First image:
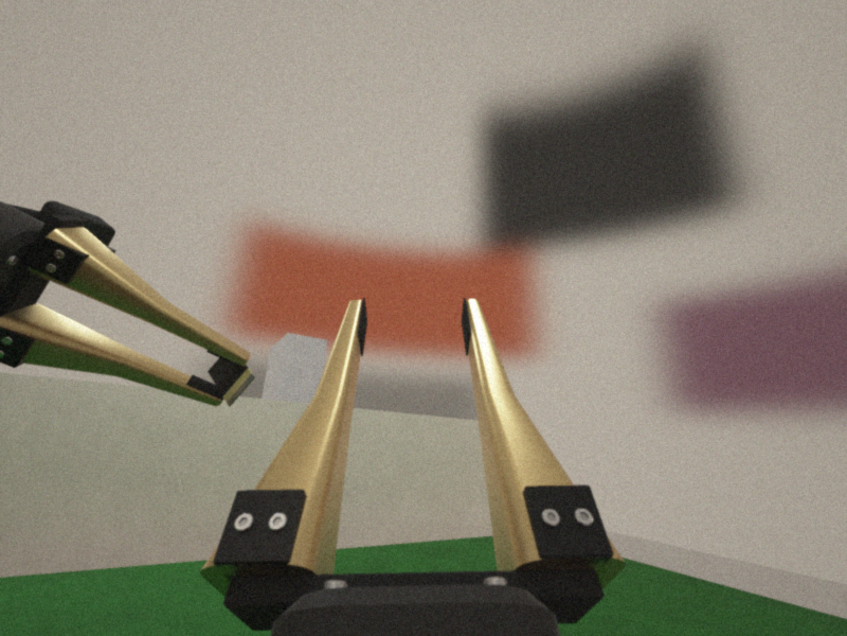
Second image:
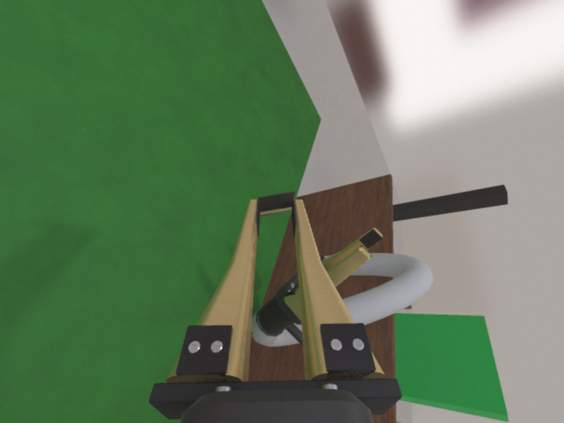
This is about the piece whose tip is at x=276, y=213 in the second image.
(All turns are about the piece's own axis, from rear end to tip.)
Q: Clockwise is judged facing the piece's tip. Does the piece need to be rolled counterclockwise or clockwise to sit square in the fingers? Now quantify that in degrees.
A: 10 degrees counterclockwise
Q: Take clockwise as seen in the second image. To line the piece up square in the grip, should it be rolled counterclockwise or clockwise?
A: Clockwise
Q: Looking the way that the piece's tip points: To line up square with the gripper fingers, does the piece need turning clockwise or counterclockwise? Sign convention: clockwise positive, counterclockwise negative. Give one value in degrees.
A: 10
